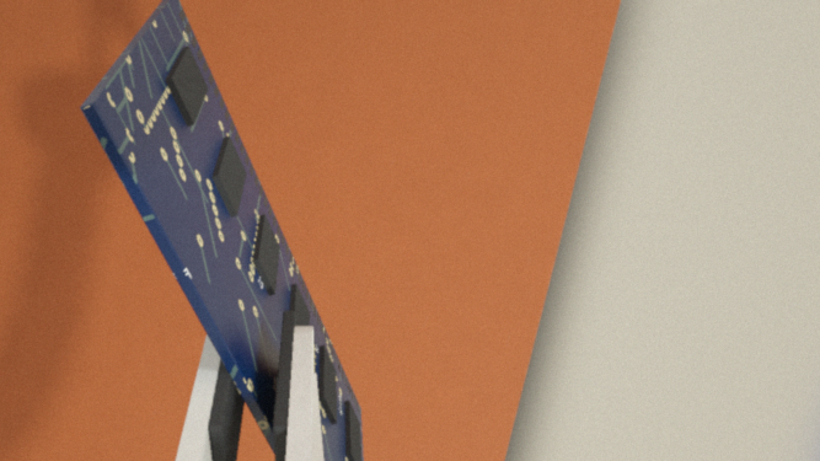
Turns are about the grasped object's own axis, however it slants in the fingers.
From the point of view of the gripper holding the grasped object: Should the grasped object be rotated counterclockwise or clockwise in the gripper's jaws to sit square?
Clockwise

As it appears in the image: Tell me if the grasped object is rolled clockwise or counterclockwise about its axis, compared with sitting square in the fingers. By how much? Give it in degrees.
20° counterclockwise
